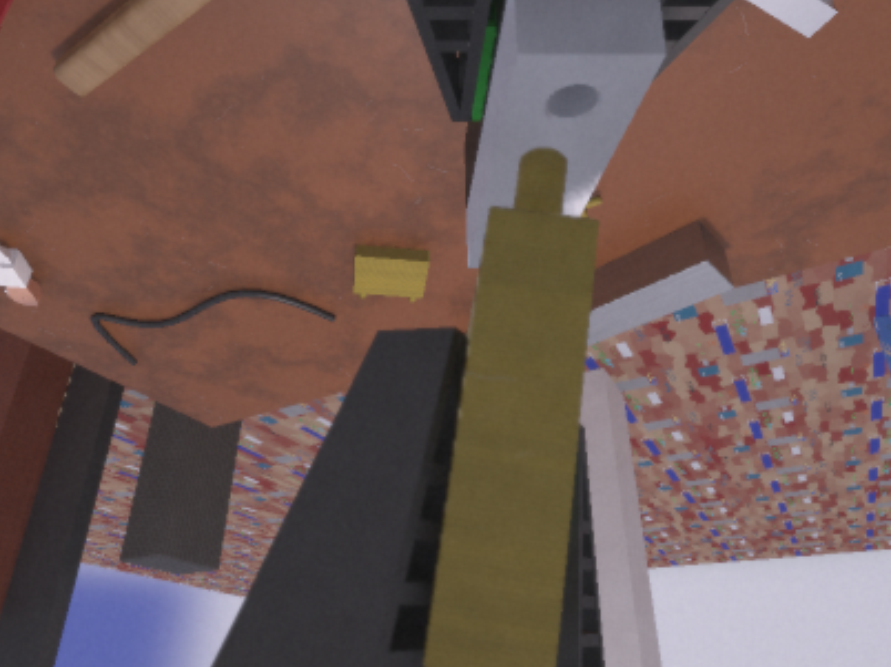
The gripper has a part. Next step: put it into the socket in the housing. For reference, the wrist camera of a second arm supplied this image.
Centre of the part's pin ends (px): (520, 236)
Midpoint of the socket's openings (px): (539, 190)
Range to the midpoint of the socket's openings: 9.0 cm
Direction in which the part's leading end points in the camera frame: [0.16, -0.96, 0.23]
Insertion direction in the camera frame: [0.00, -0.97, 0.25]
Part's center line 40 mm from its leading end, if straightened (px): (537, 567)
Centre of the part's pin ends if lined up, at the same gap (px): (542, 243)
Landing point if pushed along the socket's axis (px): (518, 183)
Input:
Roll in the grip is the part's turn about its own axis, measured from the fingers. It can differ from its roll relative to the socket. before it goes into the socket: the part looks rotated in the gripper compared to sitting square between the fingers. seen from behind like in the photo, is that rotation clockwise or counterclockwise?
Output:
clockwise
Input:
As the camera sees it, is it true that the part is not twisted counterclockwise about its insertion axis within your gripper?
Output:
Yes
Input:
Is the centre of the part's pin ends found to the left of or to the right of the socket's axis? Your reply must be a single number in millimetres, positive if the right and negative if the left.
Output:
-2.7
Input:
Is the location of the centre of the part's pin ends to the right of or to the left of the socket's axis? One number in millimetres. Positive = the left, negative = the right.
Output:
2.7
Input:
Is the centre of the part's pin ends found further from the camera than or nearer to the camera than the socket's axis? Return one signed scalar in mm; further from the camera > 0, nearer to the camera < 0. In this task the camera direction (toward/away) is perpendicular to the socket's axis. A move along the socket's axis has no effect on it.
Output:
-2.4
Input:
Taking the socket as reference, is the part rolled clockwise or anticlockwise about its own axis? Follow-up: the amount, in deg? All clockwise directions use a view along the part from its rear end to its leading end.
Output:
Anticlockwise, 2 degrees
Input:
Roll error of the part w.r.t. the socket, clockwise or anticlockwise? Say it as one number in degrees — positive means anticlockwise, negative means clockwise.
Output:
2
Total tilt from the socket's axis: 9 degrees
